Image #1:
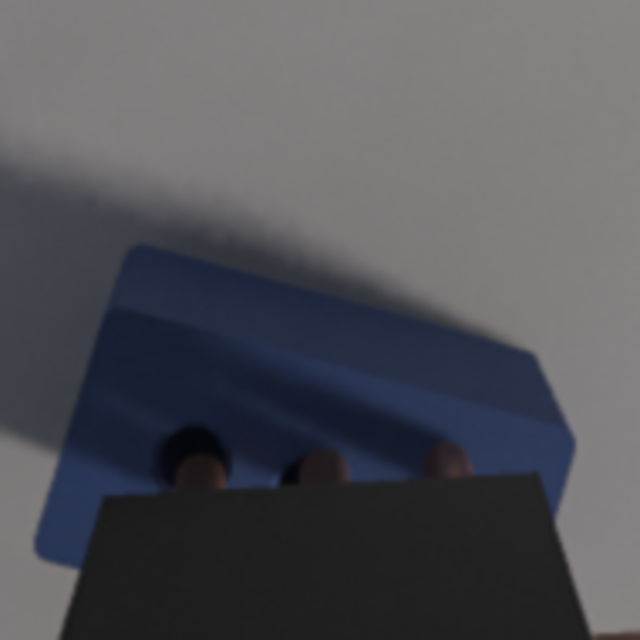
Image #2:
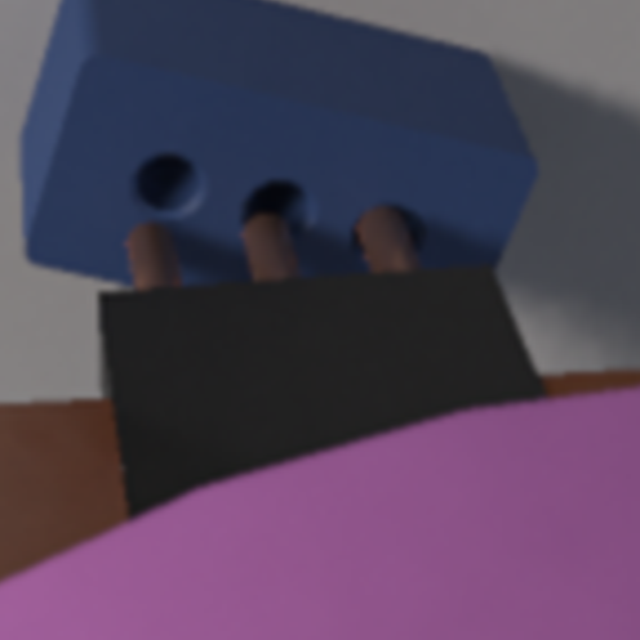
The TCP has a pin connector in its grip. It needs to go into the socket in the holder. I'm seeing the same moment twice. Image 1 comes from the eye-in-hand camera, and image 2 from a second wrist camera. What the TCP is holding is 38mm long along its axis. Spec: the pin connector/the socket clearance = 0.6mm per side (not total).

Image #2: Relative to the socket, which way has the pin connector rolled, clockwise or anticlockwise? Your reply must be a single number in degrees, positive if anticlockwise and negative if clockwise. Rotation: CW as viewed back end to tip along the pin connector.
18
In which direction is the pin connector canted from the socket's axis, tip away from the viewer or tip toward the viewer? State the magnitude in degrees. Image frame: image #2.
0°
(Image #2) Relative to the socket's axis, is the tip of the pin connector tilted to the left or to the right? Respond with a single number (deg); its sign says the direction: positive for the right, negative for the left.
-1
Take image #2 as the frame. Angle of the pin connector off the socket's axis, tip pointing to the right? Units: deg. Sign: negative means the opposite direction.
-1
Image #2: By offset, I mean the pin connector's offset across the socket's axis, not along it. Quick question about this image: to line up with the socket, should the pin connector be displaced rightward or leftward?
It should be displaced rightward.
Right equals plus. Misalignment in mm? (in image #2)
-1 mm
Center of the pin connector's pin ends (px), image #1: [324, 472]
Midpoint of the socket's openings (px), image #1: [309, 493]
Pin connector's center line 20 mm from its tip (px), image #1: [324, 618]
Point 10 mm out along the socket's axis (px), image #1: [312, 560]
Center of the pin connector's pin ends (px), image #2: [265, 233]
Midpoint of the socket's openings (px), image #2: [279, 212]
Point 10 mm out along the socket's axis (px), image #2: [297, 288]
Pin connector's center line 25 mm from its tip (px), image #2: [321, 443]
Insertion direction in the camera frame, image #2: [-0.02, -0.55, 0.83]
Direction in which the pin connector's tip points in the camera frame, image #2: [-0.05, -0.55, 0.83]
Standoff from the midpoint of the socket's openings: 0 mm
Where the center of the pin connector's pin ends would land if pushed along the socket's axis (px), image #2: [265, 231]
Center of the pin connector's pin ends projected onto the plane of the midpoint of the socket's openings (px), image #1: [324, 470]
